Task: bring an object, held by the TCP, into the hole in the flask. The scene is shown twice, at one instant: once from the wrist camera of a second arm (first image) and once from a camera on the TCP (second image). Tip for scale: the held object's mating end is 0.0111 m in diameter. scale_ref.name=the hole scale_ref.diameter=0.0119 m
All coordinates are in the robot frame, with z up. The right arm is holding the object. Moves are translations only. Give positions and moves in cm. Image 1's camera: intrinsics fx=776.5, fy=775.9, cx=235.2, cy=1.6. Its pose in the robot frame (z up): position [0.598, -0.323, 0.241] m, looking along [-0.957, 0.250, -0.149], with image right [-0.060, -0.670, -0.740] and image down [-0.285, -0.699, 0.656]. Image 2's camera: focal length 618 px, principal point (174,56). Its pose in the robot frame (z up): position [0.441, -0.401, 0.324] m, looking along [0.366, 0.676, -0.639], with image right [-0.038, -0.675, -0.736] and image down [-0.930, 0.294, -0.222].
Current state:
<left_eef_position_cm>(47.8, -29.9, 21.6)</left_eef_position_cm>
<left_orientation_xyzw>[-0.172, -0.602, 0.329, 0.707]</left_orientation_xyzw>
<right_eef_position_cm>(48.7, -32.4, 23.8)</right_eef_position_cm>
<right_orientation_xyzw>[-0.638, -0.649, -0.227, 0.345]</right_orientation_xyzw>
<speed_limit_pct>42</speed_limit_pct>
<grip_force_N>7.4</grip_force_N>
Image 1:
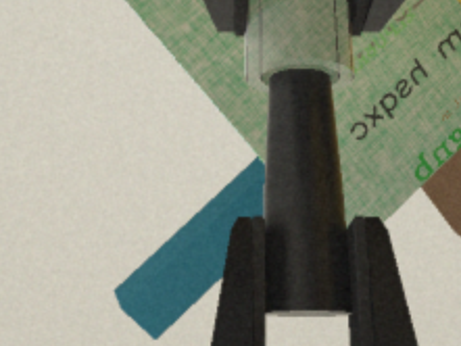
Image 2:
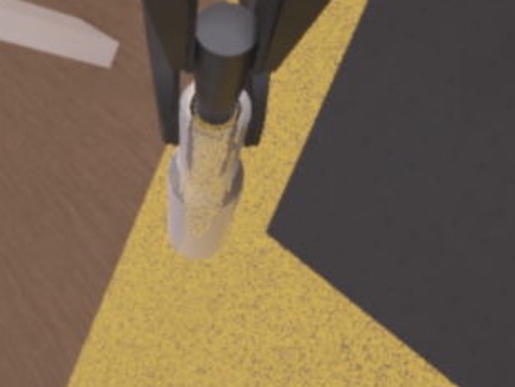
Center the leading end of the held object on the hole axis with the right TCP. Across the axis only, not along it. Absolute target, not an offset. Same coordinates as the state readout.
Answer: (48.7, -32.4, 23.8)
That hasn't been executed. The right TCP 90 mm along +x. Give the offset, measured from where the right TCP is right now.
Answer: (9.0, 0.0, 0.0)
